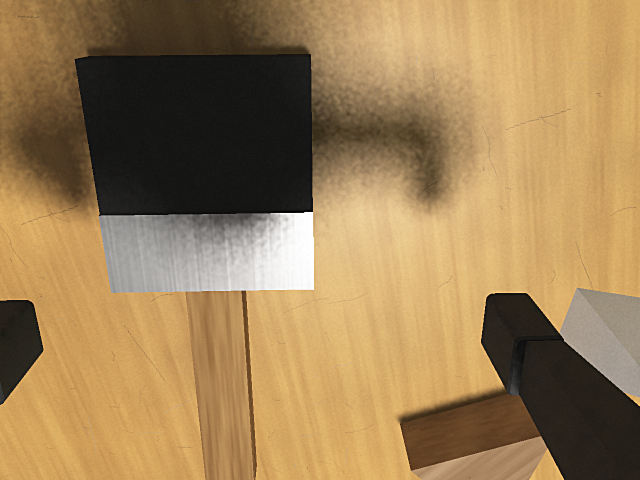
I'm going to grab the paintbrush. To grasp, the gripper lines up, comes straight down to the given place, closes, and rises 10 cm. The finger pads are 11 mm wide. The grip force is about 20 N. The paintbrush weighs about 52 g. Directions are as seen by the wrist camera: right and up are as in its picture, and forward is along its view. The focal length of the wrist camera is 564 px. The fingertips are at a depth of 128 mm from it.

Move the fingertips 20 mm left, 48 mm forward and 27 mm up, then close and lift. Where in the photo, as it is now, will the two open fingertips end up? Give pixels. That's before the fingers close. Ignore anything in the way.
[52, 216] and [376, 213]

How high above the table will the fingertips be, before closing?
9 mm

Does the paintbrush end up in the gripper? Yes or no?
Yes
